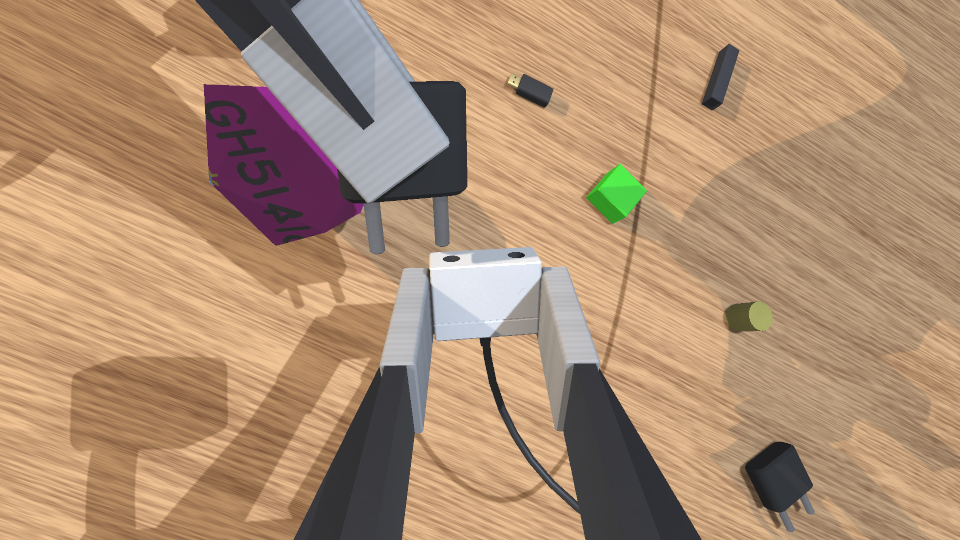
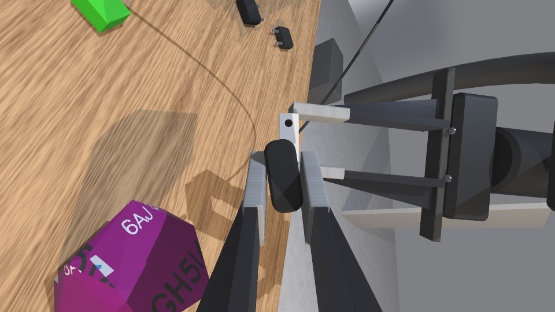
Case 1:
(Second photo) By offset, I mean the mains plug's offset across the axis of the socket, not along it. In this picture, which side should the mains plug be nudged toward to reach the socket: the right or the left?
It should be nudged toward the right.

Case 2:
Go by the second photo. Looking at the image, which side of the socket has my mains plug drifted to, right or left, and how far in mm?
Left, 4.4 mm

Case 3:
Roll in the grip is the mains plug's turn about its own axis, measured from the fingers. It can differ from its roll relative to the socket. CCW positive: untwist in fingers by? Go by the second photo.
-8.8°

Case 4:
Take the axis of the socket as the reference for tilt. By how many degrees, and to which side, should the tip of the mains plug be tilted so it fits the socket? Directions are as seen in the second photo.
3.5° to the right

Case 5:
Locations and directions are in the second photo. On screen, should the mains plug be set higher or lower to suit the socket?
higher

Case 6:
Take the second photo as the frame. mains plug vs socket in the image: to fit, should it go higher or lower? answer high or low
high

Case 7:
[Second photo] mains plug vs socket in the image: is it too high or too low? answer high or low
low

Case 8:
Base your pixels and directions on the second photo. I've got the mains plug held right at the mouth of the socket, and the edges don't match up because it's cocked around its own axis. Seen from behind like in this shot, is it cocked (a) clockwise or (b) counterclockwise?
b
